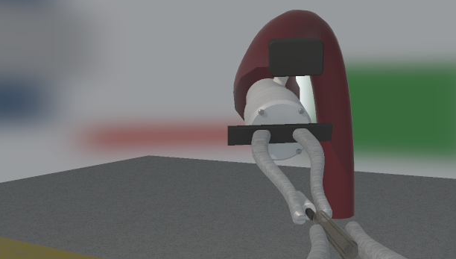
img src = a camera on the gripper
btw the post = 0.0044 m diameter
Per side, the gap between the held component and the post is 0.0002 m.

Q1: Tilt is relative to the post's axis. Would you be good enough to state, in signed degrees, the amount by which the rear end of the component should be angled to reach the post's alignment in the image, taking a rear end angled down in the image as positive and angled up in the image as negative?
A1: -3°

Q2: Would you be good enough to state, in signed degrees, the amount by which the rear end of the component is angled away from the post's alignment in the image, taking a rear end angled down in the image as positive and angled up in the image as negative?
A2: +3°

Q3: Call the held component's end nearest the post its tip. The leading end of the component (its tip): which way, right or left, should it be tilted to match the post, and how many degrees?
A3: Right, 3°

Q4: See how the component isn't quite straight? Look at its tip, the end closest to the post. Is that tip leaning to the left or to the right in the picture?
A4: Left

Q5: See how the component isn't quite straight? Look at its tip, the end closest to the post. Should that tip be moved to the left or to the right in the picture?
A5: Right

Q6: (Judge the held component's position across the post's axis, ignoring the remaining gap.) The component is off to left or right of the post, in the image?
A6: Right
